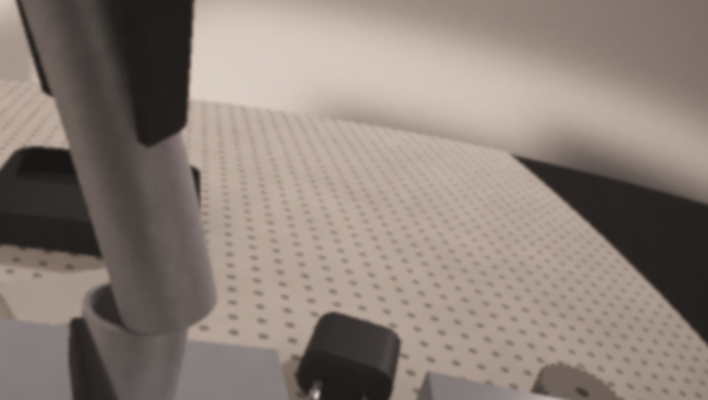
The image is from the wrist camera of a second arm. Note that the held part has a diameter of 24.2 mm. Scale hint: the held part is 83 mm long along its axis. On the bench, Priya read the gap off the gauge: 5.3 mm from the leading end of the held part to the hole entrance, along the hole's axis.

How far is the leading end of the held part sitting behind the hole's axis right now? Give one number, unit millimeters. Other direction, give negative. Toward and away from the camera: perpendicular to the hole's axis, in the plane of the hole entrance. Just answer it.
-7
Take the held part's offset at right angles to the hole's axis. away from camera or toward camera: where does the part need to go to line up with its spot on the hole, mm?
away from camera, 7 mm
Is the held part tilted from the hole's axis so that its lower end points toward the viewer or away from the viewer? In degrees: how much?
Away, 6 degrees
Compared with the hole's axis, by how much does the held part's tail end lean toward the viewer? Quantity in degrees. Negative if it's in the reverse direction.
6
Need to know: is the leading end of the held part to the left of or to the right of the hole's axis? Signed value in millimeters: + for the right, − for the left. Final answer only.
8
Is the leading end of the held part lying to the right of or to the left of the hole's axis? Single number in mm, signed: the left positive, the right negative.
-8
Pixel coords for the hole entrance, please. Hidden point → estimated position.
(137, 304)
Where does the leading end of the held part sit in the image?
(168, 303)
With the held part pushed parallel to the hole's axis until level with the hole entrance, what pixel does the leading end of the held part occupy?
(165, 322)
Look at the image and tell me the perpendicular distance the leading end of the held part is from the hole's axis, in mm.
10 mm
